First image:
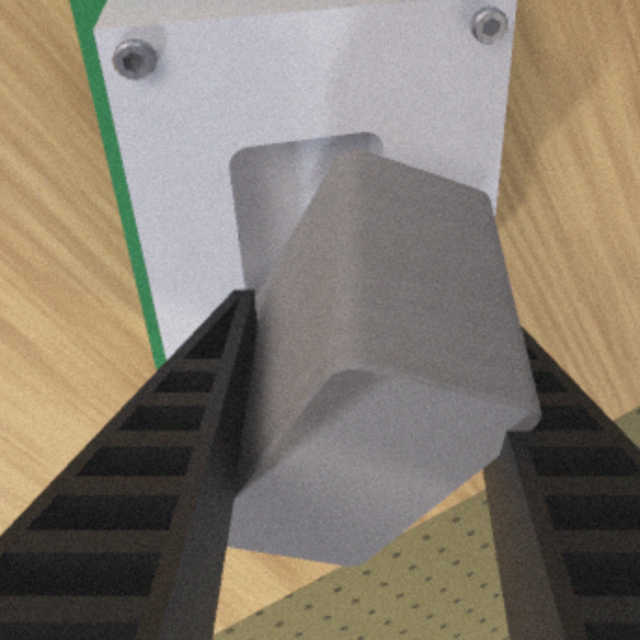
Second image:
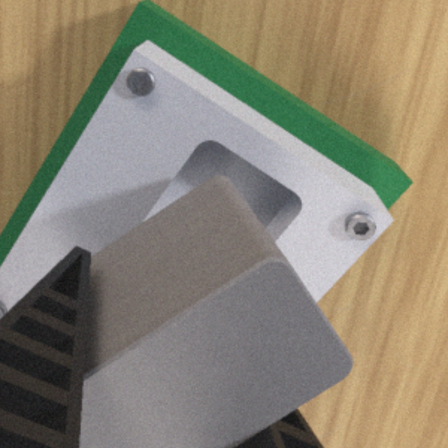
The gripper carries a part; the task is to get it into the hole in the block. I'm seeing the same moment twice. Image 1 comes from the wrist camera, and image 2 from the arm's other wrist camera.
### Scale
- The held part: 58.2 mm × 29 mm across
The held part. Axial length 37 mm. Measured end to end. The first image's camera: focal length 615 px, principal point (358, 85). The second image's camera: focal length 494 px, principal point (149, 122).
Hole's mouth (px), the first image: (314, 260)
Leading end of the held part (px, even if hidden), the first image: (352, 270)
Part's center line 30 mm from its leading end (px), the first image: (351, 433)
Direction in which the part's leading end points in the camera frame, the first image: [0.00, -0.58, 0.81]
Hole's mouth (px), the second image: (189, 254)
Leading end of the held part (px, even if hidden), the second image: (152, 281)
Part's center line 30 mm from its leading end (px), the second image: (170, 373)
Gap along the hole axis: 11 mm
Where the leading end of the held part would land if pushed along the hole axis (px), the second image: (158, 257)
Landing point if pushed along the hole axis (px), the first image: (342, 234)
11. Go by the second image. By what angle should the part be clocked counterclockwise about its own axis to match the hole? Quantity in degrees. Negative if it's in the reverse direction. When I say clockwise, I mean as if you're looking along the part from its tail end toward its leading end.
24.2
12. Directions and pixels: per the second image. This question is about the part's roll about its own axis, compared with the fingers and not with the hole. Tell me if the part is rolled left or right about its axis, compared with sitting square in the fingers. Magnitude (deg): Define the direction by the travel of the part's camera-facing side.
Right, 24.2°
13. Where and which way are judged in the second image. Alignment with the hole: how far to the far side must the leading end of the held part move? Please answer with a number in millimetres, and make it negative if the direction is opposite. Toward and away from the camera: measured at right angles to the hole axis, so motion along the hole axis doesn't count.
-3
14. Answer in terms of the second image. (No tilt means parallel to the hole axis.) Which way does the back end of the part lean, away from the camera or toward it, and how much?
Toward the camera, 4.1 degrees.
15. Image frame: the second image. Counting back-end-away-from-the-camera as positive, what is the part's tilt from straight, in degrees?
-4.1 degrees
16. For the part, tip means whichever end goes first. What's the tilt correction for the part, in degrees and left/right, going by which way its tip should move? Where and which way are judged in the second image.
15.0° right
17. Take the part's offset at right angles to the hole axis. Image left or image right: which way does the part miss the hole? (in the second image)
Image left
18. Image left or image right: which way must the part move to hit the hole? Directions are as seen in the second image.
Image right
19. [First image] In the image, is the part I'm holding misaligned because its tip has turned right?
Yes
